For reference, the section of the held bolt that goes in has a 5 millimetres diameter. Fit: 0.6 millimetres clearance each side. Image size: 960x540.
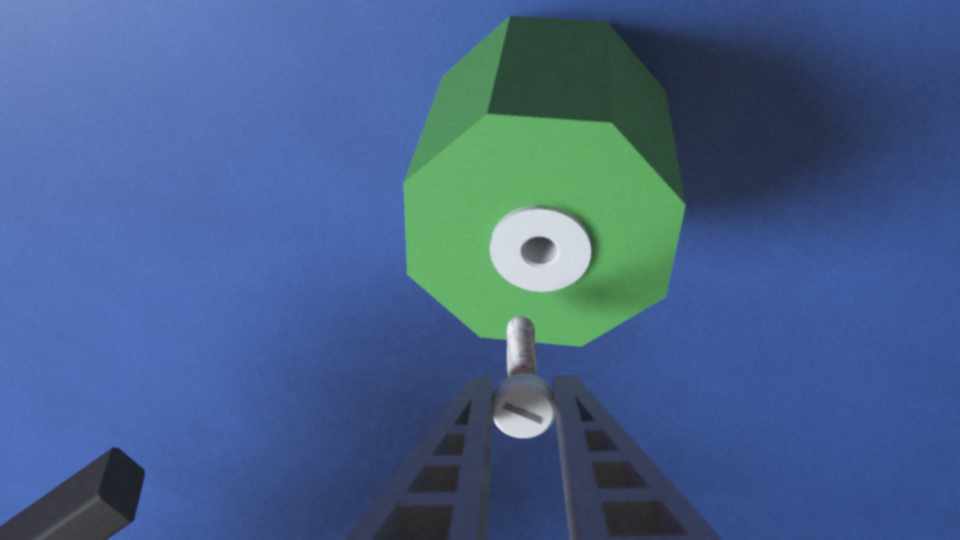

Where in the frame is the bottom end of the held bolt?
(520, 327)
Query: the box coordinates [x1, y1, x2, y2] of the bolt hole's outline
[523, 238, 557, 265]
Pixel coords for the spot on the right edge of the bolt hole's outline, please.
(557, 253)
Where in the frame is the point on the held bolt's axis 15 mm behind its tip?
(522, 370)
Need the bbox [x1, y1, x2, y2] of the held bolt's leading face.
[507, 315, 534, 339]
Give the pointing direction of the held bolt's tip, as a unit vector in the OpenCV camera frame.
[0.03, -0.40, 0.92]
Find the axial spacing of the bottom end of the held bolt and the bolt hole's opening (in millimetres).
8.8
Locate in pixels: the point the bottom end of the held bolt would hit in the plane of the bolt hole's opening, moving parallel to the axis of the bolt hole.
(524, 297)
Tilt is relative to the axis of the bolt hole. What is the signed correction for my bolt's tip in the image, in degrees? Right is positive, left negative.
4°
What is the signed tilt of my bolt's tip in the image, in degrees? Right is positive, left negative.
-4°
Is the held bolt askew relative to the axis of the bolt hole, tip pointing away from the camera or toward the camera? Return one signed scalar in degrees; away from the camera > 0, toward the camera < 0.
14
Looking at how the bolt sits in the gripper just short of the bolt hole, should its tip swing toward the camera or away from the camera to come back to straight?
Its tip should swing 14° toward the camera.
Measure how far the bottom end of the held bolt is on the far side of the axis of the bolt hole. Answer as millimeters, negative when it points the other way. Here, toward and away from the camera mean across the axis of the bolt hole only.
10.8
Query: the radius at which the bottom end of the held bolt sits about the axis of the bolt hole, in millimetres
11.0
